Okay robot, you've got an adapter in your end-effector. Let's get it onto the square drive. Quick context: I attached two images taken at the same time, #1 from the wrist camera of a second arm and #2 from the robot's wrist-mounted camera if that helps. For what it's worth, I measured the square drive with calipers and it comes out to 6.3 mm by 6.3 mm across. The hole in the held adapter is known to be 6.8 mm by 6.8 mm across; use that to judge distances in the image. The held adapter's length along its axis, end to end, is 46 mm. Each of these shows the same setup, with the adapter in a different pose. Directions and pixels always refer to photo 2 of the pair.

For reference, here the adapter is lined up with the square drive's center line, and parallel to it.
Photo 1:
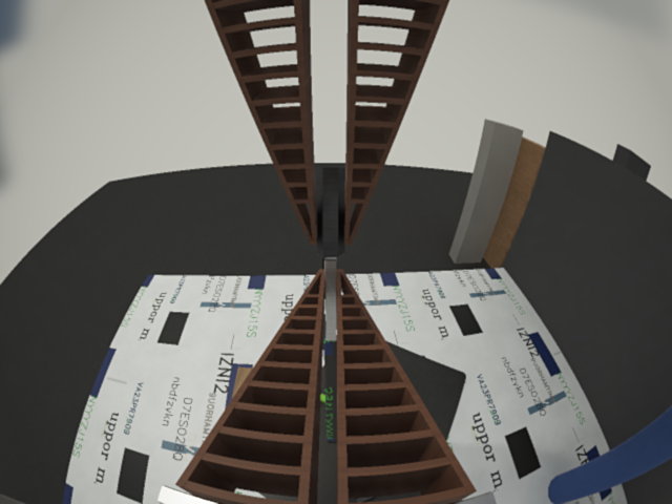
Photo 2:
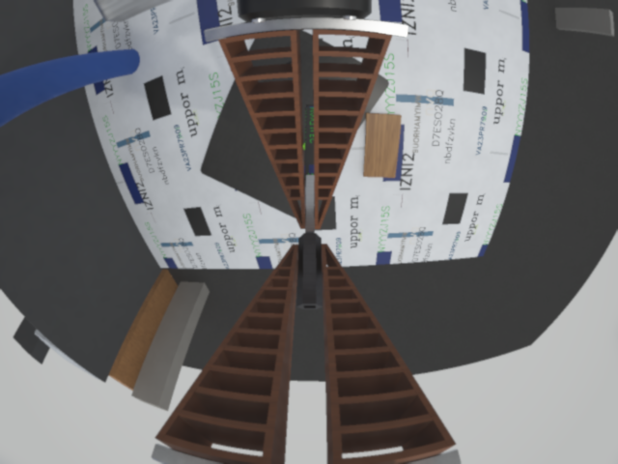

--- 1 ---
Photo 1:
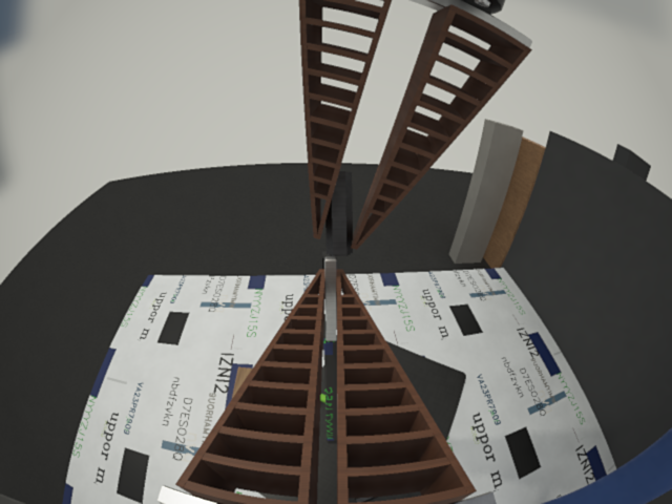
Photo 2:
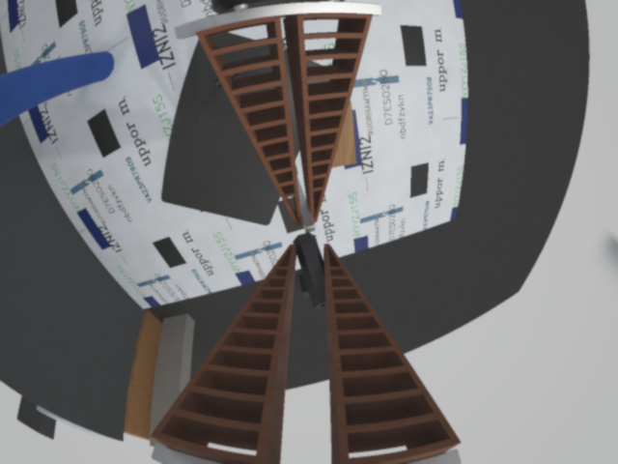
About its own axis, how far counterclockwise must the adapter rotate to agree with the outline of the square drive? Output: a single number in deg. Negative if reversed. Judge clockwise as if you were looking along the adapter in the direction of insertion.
0

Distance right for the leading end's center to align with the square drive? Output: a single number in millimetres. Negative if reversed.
+5.8

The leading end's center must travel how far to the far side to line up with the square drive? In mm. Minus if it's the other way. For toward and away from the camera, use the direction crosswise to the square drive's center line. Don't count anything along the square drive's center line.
-6.4
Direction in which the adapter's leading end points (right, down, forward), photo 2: [-0.29, -0.83, 0.47]

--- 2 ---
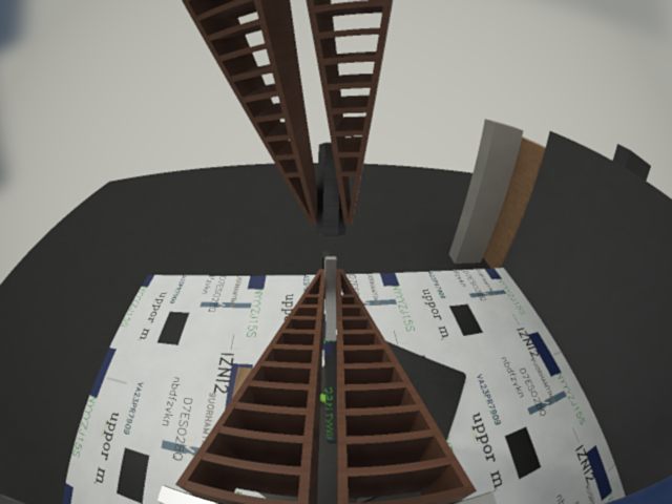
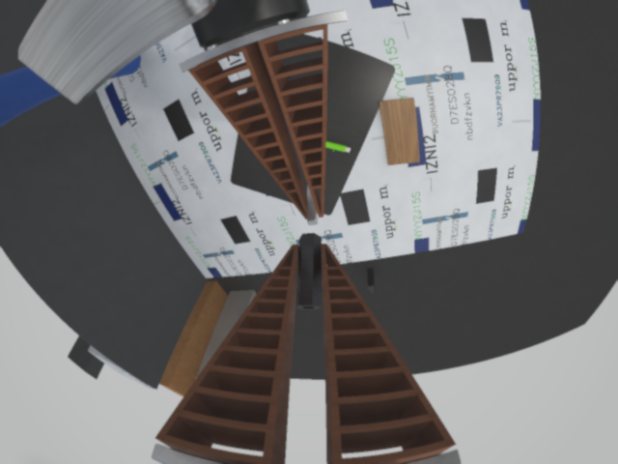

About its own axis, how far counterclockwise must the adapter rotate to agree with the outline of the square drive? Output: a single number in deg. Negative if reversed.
+1

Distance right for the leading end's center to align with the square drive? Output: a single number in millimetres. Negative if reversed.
+1.3

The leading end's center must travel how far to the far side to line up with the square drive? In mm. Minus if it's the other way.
+4.7
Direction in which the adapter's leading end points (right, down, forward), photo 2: [0.03, -0.88, 0.48]

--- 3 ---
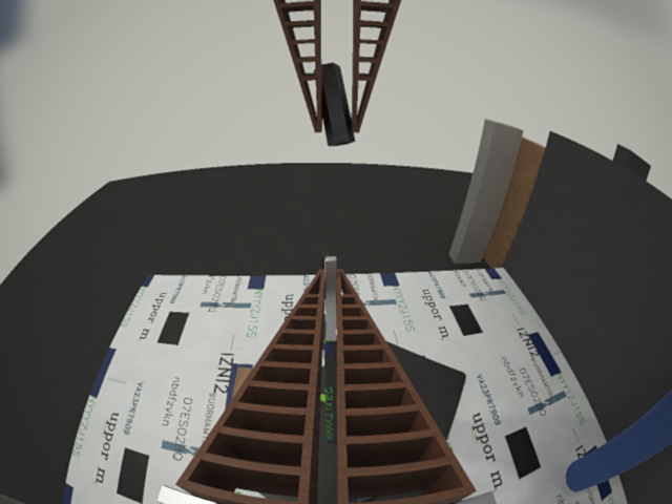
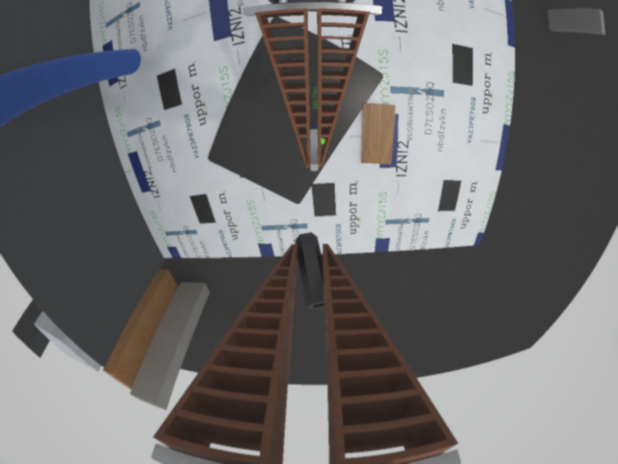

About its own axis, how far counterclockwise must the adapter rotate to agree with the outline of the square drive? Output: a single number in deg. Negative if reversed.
0

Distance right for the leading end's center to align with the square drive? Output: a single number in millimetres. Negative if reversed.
+5.7

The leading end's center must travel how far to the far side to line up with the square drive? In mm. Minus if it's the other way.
-4.9
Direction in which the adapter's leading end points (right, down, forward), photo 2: [-0.17, -0.83, 0.54]

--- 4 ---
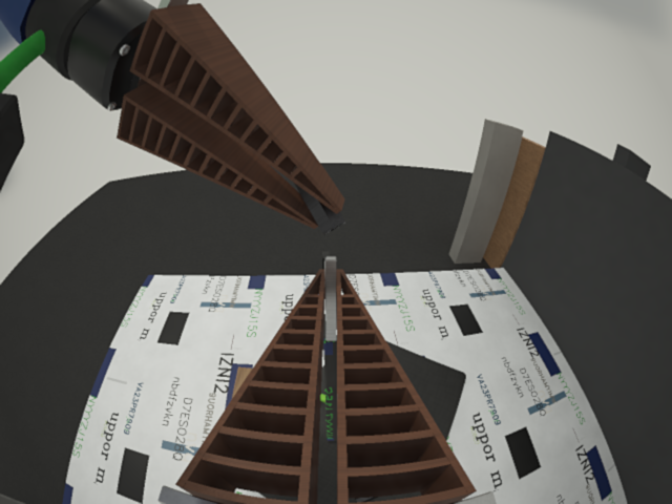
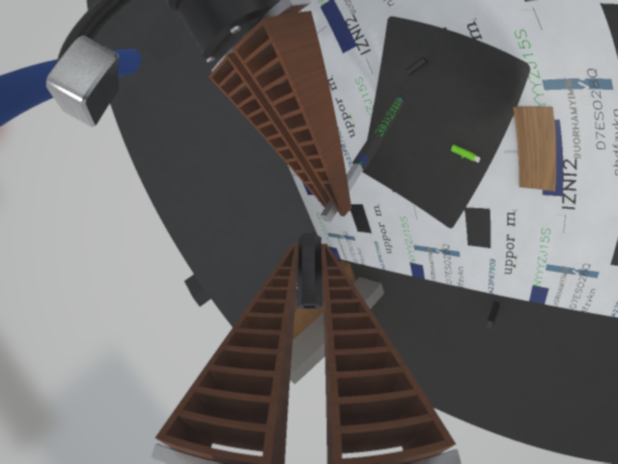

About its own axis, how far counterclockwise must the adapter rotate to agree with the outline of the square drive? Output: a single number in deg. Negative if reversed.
+30

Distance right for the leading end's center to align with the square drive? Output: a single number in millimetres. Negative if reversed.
+1.8

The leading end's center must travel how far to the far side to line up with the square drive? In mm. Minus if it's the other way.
-1.4
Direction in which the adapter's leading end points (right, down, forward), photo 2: [0.01, -0.86, 0.52]
